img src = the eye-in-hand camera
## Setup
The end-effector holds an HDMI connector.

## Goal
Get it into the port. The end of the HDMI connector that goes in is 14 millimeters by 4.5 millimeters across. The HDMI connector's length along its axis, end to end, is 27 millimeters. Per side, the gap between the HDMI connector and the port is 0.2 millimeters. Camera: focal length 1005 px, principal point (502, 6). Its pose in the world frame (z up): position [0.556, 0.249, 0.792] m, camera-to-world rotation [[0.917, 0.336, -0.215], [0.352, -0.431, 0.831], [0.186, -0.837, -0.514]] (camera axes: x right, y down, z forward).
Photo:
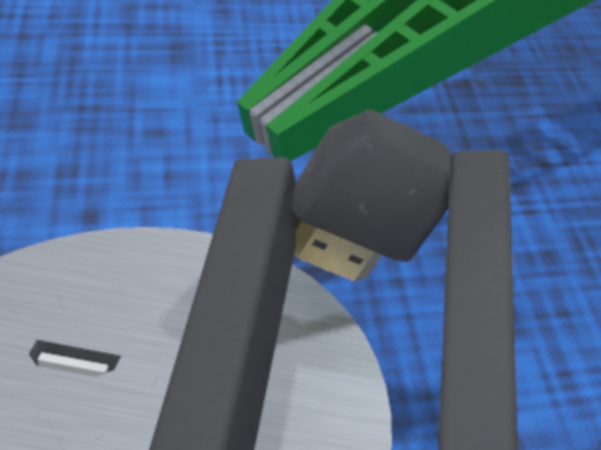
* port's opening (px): (72, 359)
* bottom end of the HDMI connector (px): (326, 260)
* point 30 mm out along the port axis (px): (66, 229)
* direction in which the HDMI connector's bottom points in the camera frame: [-0.52, 0.77, 0.38]
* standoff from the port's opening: 28.6 mm

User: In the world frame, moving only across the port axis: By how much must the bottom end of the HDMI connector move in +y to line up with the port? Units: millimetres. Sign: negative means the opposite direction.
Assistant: -16.1

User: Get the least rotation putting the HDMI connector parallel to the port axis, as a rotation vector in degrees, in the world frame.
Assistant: [12, -17, 0]

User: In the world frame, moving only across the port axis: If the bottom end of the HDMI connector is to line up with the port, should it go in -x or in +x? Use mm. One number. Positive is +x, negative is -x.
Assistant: -36.0

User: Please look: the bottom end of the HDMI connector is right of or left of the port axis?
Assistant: right

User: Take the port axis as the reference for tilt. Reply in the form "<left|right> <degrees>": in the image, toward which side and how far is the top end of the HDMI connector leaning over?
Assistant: right 21.0

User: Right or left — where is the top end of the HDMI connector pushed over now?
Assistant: It is pushed over to the right.

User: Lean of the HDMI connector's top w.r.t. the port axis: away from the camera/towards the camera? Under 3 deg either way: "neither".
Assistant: neither

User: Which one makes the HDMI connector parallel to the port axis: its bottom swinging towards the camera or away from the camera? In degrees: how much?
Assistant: 0.3 deg away

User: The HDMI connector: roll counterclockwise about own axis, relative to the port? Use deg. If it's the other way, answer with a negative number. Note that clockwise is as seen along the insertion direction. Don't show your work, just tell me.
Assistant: 5.5

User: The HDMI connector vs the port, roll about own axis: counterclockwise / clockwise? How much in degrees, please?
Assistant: 5.5 deg counterclockwise
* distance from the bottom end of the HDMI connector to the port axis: 39.5 mm
